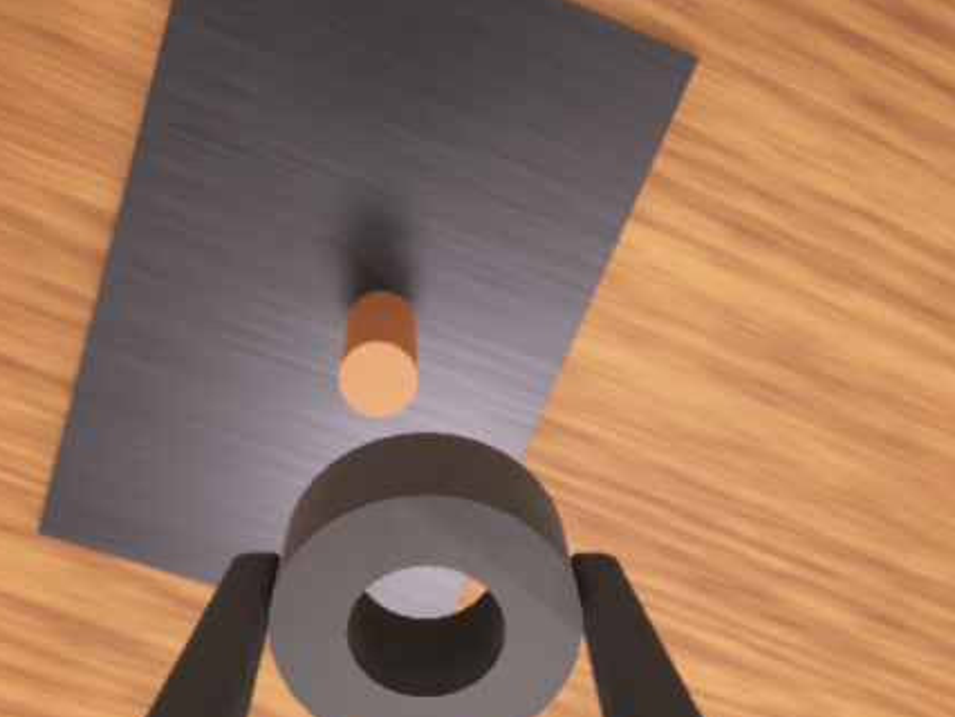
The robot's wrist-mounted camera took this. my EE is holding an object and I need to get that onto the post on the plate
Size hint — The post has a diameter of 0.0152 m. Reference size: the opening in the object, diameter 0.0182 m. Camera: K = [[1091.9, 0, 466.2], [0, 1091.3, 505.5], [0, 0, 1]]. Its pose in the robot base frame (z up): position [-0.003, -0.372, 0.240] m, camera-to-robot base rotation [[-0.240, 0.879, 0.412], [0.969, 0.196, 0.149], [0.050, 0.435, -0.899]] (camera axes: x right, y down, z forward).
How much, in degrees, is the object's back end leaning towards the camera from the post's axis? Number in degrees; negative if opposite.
-3
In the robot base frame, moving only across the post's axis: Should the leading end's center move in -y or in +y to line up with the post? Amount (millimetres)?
-y, 6.9 mm
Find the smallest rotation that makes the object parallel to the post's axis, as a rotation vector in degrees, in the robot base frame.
[0, -3, 0]
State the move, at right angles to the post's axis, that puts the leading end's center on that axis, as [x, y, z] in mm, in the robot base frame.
[4.9, -6.9, 0.0]
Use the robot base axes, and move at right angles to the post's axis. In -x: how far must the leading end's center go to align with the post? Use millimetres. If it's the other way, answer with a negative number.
-4.9
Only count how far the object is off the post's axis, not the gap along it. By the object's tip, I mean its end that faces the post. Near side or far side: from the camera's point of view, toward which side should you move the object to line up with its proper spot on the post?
Far side
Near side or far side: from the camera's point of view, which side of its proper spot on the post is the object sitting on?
Near side
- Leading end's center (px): [425, 559]
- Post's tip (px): [378, 379]
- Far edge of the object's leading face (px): [422, 672]
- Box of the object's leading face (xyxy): [284, 431, 565, 672]
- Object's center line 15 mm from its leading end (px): [426, 626]
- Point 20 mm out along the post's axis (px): [375, 417]
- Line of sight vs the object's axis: 31°
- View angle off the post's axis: 19°
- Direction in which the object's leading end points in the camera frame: [-0.04, -0.48, 0.88]
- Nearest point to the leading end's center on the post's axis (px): [364, 581]
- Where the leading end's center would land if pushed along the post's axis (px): [419, 364]
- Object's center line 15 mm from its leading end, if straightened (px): [428, 621]
